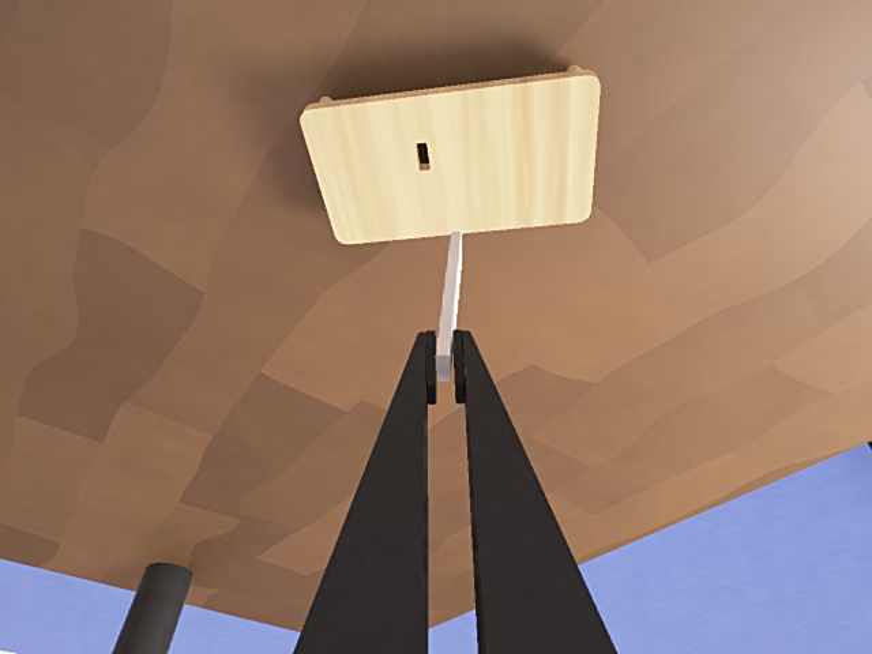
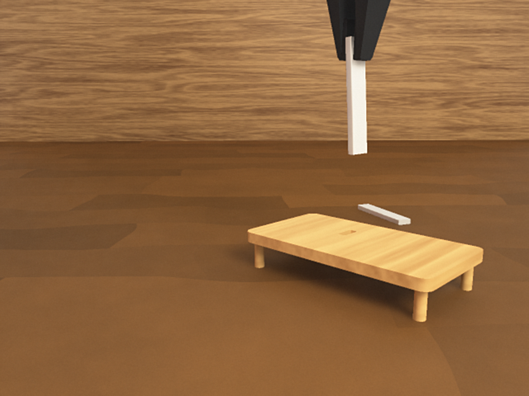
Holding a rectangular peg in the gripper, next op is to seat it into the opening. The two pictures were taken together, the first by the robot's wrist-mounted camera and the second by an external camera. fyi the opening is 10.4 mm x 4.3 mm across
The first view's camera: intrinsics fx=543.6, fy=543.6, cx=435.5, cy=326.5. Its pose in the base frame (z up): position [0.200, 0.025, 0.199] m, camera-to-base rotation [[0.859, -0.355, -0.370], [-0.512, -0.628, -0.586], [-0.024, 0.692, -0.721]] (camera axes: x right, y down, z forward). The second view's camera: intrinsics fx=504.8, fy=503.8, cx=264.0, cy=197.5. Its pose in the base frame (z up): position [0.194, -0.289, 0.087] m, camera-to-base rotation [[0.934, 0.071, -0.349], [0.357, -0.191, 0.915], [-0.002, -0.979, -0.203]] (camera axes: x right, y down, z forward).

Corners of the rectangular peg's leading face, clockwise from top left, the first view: (450, 231), (462, 231), (462, 257), (451, 257)
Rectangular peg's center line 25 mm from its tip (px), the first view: (450, 298)
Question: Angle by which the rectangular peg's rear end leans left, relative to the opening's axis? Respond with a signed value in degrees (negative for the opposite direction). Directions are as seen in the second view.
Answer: 3
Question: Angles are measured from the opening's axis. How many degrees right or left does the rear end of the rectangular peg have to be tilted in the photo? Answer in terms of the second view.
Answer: 3° right.
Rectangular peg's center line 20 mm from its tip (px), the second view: (356, 108)
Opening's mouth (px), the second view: (347, 232)
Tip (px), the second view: (357, 153)
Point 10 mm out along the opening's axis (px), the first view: (421, 170)
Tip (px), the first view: (456, 244)
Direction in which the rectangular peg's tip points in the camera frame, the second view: [0.05, 0.99, 0.16]
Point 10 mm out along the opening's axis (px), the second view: (348, 213)
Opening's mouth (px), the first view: (422, 157)
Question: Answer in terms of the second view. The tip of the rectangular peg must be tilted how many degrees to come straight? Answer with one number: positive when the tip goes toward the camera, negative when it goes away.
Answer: -2°
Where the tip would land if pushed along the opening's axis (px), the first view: (456, 178)
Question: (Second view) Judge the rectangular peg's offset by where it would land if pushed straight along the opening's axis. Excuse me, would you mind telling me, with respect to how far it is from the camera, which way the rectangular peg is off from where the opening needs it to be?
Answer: Too near the camera
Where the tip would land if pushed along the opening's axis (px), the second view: (354, 240)
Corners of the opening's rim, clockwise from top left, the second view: (337, 233), (349, 229), (357, 231), (344, 235)
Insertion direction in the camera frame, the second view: [0.00, 0.98, 0.20]
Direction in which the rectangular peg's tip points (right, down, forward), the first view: [0.09, -0.70, 0.71]
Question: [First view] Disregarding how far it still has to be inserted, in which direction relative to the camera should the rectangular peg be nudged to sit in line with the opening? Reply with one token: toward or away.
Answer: toward
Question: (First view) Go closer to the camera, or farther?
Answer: Closer.
